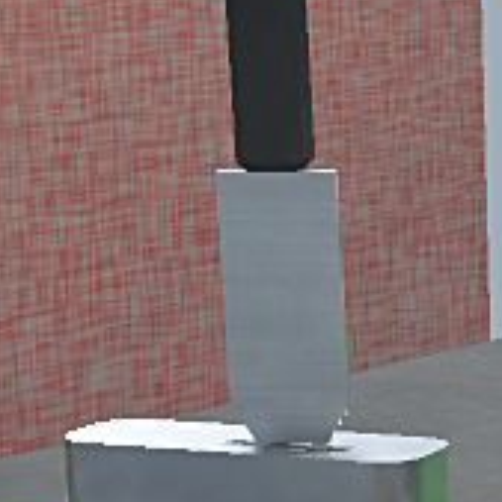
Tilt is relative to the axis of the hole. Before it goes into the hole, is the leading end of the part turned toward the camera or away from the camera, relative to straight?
away
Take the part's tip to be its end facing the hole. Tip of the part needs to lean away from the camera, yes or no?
No
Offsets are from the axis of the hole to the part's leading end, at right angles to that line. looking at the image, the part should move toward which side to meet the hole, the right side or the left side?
the left side
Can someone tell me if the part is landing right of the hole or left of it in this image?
It's landing right of it.
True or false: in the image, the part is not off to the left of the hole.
True
